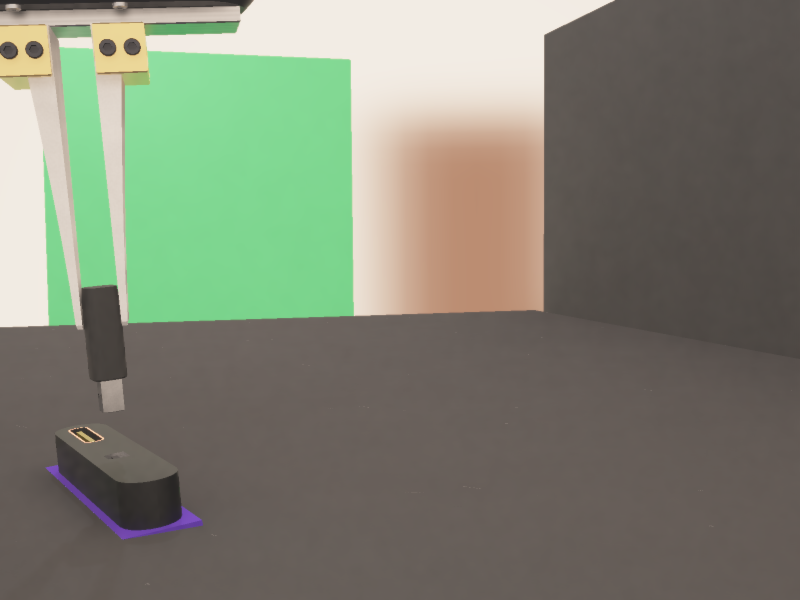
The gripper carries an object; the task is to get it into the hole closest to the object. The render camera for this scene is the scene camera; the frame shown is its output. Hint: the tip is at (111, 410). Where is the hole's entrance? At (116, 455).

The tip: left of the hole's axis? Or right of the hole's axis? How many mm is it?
0.0 mm
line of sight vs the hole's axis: 76 degrees
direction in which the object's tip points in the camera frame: [0.07, 0.99, 0.10]
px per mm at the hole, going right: 2.9
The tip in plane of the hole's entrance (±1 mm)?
no
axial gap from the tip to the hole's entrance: 16.9 mm
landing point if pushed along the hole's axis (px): (116, 455)
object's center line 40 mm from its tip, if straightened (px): (100, 301)
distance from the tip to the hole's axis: 0.1 mm
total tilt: 0 degrees
